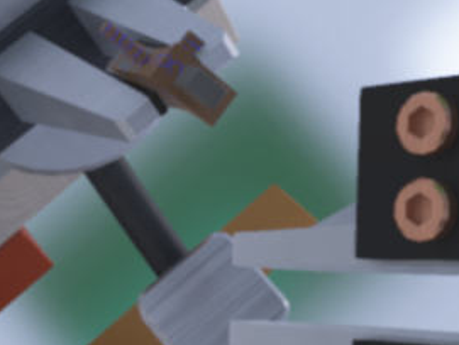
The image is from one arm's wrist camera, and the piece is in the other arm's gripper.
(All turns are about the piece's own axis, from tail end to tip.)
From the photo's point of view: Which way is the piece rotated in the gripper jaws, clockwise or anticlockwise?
anticlockwise
